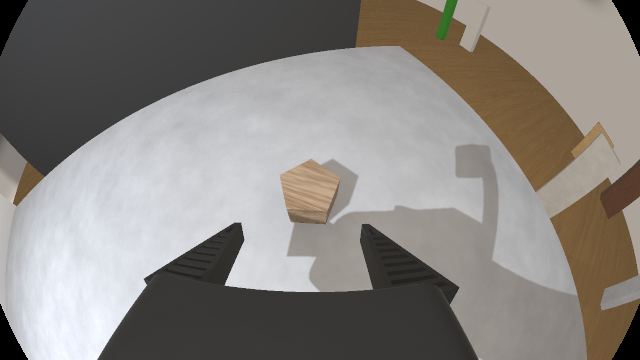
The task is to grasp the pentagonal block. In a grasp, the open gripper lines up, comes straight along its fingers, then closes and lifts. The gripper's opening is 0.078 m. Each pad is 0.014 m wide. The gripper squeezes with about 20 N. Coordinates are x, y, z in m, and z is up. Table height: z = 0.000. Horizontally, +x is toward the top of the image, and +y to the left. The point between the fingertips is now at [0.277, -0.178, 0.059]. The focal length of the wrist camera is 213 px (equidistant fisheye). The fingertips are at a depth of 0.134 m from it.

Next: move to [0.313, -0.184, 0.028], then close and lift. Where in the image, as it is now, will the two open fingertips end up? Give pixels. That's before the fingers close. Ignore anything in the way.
[265, 201] and [356, 202]

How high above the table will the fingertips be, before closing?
0.028 m

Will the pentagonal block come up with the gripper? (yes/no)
yes

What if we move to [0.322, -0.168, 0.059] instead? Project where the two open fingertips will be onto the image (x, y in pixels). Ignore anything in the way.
[239, 173] and [341, 173]

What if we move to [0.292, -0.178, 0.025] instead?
[257, 225] and [351, 226]

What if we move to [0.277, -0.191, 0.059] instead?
[260, 232] and [378, 232]

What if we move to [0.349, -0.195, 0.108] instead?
[266, 97] and [386, 99]
